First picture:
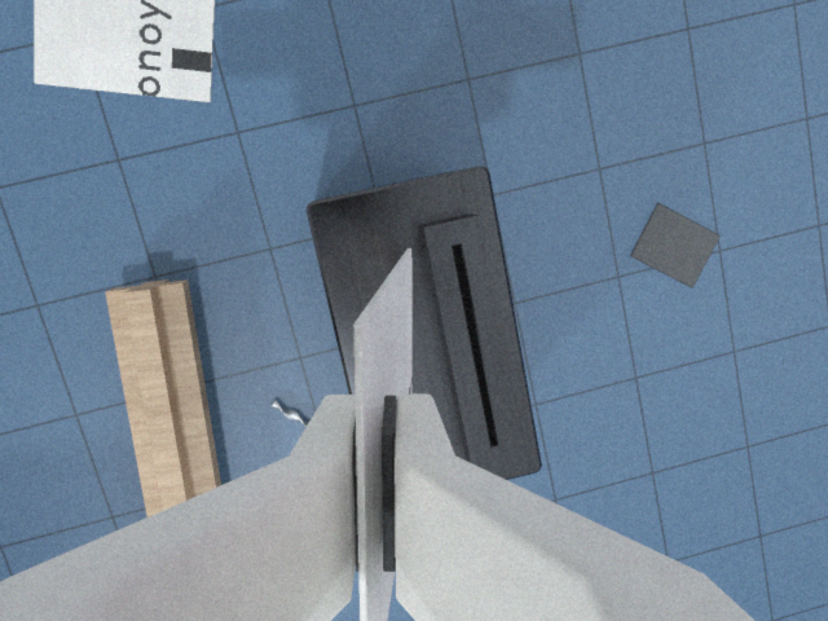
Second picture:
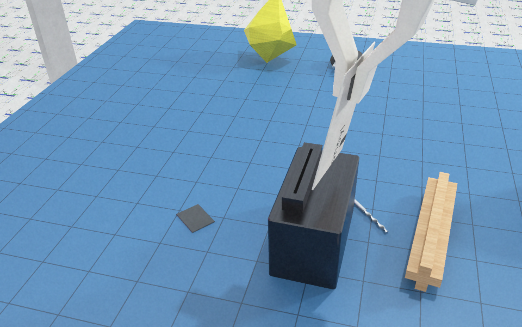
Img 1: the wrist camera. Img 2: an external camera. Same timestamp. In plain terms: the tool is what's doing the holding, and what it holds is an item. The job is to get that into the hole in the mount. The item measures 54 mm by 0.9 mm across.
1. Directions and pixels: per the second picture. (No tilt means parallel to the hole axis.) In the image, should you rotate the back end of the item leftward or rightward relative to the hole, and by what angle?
Leftward, 10°

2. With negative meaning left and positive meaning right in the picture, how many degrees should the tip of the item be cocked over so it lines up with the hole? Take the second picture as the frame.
10°

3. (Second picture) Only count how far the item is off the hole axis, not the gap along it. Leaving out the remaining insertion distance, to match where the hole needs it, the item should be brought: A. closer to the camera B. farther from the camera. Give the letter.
B

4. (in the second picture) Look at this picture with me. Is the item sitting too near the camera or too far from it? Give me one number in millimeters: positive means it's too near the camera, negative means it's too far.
+6.8 mm

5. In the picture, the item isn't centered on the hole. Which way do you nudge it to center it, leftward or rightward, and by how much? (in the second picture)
Leftward, 16.8 mm

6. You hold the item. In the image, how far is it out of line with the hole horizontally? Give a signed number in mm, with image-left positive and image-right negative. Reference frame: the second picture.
-16.8 mm

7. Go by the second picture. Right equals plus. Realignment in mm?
-16.8 mm

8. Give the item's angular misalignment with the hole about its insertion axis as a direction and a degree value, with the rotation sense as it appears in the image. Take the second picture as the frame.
clockwise 11 deg

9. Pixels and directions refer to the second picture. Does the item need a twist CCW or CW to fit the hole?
It needs an 11° twist CCW.

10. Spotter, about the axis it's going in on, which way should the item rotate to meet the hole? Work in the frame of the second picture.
Counterclockwise

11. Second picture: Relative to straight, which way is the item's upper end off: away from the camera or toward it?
Its upper end is off toward the camera.
